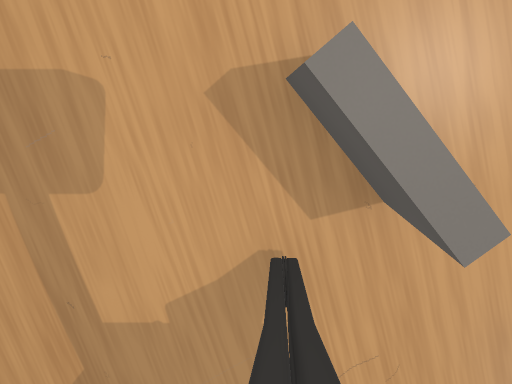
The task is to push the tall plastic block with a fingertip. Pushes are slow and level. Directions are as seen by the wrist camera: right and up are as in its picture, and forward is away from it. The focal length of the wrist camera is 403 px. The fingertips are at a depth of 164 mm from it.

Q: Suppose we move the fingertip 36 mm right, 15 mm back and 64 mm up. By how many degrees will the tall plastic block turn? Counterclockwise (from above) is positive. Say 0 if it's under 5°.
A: 49
